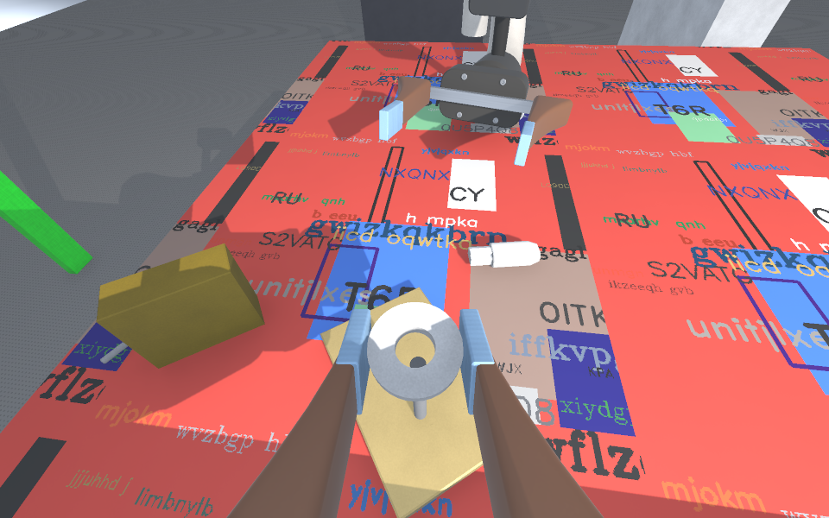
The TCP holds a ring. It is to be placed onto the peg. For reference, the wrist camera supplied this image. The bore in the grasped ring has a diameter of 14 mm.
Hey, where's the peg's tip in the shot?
(418, 363)
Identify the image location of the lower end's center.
(415, 351)
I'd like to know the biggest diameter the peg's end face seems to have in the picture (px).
14 px
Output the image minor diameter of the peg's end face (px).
14 px
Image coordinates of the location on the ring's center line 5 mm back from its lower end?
(415, 347)
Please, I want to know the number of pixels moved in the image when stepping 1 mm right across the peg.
2.7
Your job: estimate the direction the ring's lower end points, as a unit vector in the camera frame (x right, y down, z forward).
[0.00, 0.53, 0.85]
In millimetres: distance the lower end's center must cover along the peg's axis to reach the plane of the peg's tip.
10 mm
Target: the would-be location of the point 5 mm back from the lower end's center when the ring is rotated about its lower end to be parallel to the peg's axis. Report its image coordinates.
(414, 345)
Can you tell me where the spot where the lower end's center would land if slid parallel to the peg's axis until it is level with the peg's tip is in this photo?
(415, 363)
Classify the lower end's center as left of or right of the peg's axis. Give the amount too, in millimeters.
Left, 1 mm
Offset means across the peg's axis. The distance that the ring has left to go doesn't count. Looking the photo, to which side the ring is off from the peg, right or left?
Left
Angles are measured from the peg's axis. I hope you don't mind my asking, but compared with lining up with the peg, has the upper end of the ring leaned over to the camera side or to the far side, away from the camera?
Camera side
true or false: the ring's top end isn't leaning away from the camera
true
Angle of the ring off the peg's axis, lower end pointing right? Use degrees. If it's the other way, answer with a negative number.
-1
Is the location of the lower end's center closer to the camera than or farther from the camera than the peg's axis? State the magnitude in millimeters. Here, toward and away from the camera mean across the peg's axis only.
0 mm
